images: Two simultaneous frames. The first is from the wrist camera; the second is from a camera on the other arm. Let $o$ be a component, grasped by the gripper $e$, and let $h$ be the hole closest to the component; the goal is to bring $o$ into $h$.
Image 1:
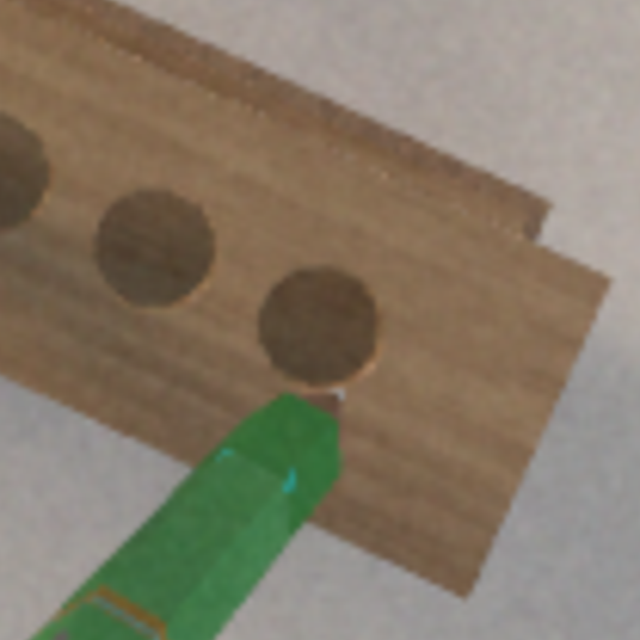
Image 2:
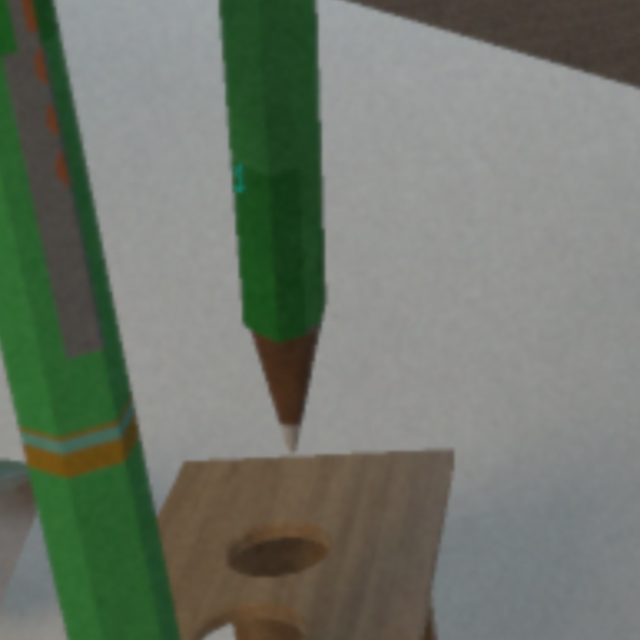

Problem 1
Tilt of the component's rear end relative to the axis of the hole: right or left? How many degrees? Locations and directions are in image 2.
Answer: right, 4 deg
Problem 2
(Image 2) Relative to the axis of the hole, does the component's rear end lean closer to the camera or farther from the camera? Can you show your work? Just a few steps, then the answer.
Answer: If it were straight, the component would be seen about 64° from end-on
It's seen about 45° from end-on
Its rear end leans 64 - 45 = 19° closer to the camera, so its leading end points farther from the camera
Answer: closer
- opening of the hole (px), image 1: (321, 328)
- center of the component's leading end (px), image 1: (338, 392)
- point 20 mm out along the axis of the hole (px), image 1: (361, 389)
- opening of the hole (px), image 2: (277, 548)
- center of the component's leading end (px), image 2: (292, 449)
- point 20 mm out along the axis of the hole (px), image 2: (244, 348)
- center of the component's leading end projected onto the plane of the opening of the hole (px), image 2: (306, 542)
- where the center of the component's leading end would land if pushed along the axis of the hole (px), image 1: (320, 363)
